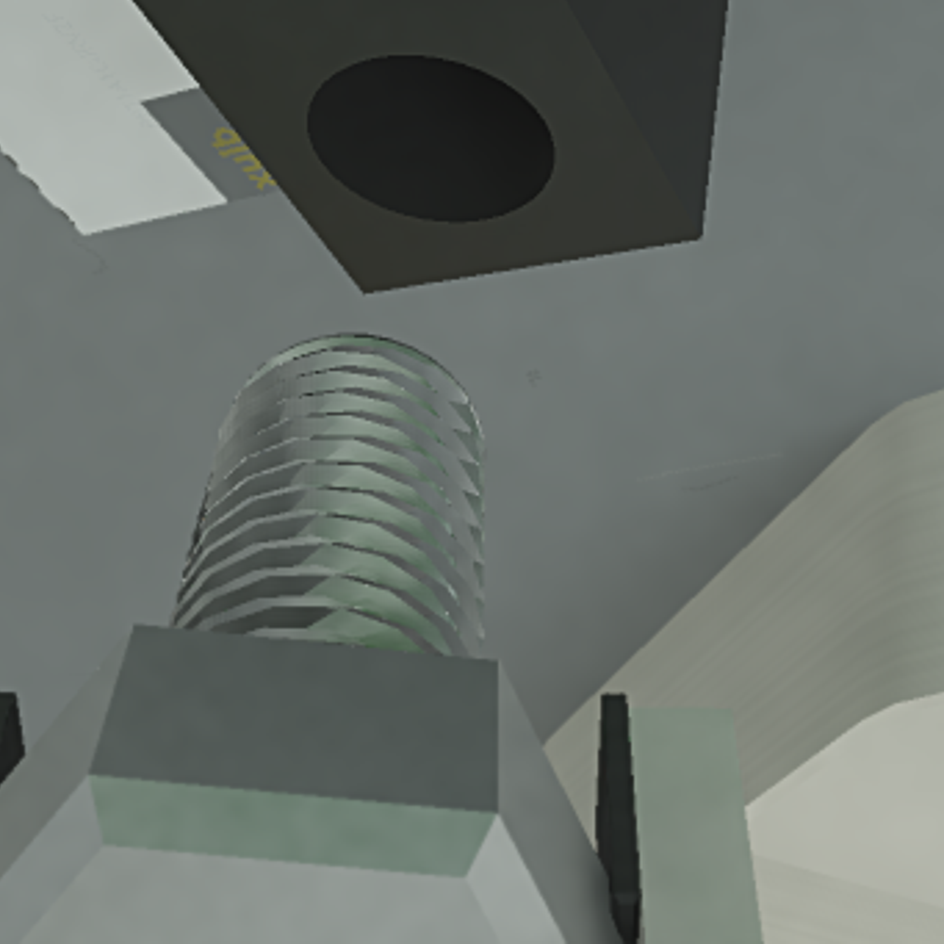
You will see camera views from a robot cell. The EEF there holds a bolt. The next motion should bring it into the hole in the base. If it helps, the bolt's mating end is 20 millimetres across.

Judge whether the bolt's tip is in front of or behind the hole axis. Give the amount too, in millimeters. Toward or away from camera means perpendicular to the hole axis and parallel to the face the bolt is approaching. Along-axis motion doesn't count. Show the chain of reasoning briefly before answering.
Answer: Leading end at x=354, y=445, hole at x=430, y=142
Gap along the axis ≈ 29.3 mm
Pushed straight in, it lands at x=424, y=150
Its miss has a component of 9.2 px away from the viewer
Scale that way ≈ 7.66 px/mm
Offset = 9.2 / 7.66 = 1.2 mm
Answer: 1.2 mm behind
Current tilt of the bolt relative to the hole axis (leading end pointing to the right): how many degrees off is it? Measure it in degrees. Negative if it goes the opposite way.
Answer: -3
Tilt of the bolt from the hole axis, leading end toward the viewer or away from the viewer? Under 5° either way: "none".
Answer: Away
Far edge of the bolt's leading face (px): x=334, y=547
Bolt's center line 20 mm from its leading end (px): x=332, y=600
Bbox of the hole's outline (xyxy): [307, 55, 555, 221]
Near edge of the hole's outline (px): x=450, y=60
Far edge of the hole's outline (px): x=413, y=217
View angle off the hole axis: 50°
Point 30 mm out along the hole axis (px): x=359, y=447
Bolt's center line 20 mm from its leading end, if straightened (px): x=296, y=694
